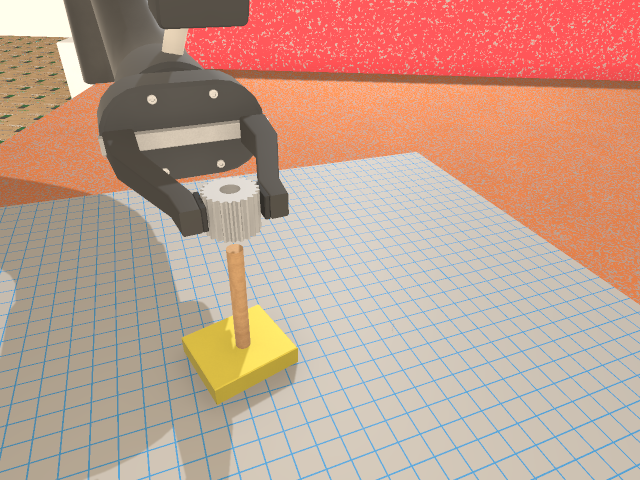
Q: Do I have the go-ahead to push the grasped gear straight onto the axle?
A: Yes. It's lined up and straight, so guide it straight on.
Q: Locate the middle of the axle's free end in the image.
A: (234, 248)
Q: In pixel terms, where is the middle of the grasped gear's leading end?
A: (233, 227)
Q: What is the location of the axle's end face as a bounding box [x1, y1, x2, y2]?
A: [225, 243, 243, 253]
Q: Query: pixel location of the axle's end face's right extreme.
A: (243, 247)
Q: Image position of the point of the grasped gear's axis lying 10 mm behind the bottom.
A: (231, 208)
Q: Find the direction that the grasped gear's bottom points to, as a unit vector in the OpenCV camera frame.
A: [-0.03, 0.83, 0.55]
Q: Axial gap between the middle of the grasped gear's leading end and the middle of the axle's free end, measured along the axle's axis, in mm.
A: 11 mm
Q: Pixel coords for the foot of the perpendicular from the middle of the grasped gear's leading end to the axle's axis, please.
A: (232, 227)
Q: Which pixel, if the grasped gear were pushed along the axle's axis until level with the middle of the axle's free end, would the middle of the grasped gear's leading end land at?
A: (235, 248)
